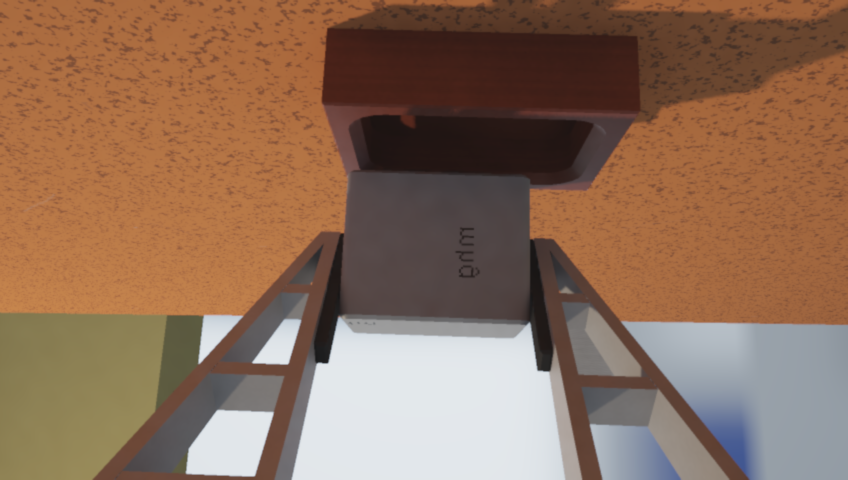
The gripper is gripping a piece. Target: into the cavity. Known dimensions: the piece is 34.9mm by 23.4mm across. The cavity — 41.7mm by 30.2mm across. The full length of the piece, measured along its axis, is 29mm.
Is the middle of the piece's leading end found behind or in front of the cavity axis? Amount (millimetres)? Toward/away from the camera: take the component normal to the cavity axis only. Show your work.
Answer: Leading end at [438, 190], cavity at [473, 153]
Gap along the axis ≈ 4.0 mm
Pushed straight in, it lands at [438, 171]
Its miss has a component of 18.4 px away from the viewer
Scale that way ≈ 1.76 px/mm
Offset = 18.4 / 1.76 = 10.5 mm
Final answer: 10.5 mm behind
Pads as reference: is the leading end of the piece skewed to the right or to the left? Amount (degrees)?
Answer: 0°
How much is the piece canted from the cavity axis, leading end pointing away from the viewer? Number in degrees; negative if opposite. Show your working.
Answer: Leading end at [438, 190]
20 mm back along its center line: [435, 286]
If it were straight, that would be at [435, 286]
The difference has a component of 0.0 px toward the viewer
At about 0.94 px/mm, that's 0.0 / 0.94 = 0.0 mm
Its rear end leans asin(0.0 / 20) = 0° that way
Final answer: 0
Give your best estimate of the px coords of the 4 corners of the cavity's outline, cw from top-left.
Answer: [356, 118], [600, 125], [567, 182], [371, 176]
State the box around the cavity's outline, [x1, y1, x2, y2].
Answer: [356, 118, 600, 182]
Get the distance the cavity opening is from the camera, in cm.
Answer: 13.9 cm
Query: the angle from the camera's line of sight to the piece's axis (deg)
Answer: 72
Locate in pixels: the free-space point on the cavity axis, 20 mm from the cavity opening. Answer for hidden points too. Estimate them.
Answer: [471, 255]
